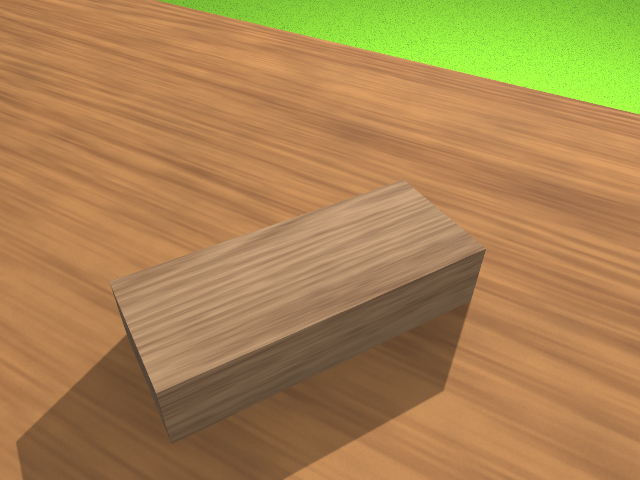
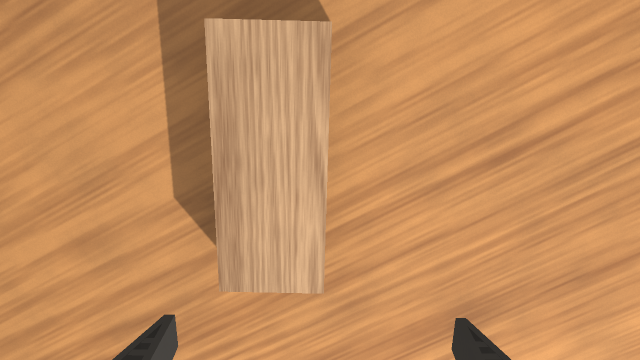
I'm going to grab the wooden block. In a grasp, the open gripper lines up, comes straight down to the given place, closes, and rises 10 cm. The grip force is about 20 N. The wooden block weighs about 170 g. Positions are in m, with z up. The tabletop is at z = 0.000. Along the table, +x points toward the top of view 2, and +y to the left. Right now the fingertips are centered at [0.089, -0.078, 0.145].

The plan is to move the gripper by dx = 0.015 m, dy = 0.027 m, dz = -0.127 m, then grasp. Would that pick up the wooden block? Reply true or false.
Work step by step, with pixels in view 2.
Open fingertips: [193, 157] and [342, 159]
Their height above the table: 0.019 m
Way in: clear.
The fingers overlap it by 0.014 m from their tips.
Width at the pads: 0.058 m
Once gripped, the pads press on it head-on.
Weight: about 170 g
Center of mass: [273, 160], 0.002 m horizontally from the middle of where it's gripped
The pads can hold that.
Answer: true

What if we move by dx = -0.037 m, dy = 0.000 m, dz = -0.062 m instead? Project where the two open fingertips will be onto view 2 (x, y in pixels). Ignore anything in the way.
[225, 312] and [407, 314]

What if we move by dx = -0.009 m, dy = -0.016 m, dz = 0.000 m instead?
[233, 355] and [504, 359]

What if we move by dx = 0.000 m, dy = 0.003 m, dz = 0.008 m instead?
[157, 349] and [451, 352]

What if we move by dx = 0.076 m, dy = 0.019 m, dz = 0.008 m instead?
[45, 67] and [410, 72]
